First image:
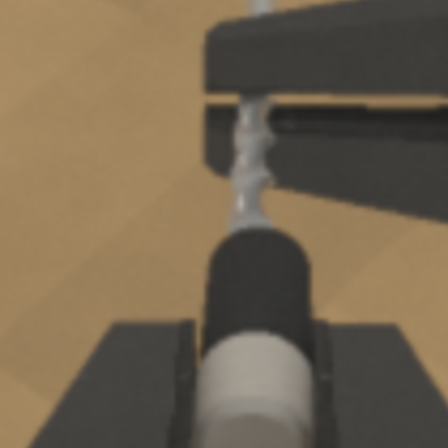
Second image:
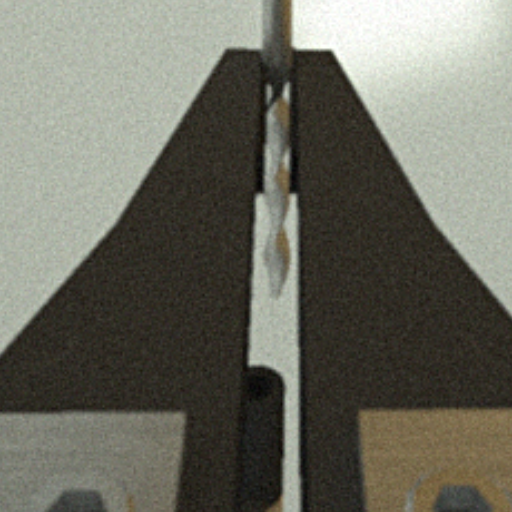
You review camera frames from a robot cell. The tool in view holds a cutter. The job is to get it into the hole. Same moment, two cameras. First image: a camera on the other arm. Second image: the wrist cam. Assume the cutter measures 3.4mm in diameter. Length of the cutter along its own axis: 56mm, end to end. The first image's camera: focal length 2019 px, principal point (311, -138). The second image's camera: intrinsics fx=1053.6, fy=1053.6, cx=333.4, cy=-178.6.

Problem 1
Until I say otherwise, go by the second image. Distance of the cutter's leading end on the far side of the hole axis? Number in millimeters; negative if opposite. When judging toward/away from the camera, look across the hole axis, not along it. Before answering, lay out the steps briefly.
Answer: The second image: leading end at (276, 290), hole at (256, 386)
The first image: leading end at (250, 227), hole at (259, 275)
Let g be the gap along the axis, d the offset away from the second image's camera, and s the offset to the right in the second image
s ≈ 2.2 mm
In the second image it looks 10.1 mm out along the axis: 0.74 g + 0.67 d - 0.01 s = 10.1
In the first image it looks -0.8 mm across the axis (right is positive): -1.0 d + 0.01 s = -0.8
Solving: g = 12.9 mm, d = 0.8 mm
Final answer: 0.8
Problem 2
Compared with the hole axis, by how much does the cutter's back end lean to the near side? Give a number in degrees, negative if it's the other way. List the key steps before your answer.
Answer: If it were straight, the cutter would be seen about 52° from end-on
It's seen about 52° from end-on
Its back end leans 52 - 52 = 0°
Final answer: 0
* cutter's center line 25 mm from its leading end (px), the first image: (257, 106)
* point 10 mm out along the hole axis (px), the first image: (261, 215)
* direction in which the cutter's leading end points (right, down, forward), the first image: [0.01, 0.24, -0.97]
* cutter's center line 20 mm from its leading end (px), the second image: (276, 140)
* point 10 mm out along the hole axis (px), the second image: (256, 316)
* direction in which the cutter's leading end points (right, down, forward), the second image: [-0.02, 0.97, 0.24]
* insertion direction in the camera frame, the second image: [-0.03, 0.97, 0.24]
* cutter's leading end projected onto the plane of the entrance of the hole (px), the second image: (274, 381)
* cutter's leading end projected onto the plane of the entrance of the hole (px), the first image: (246, 305)
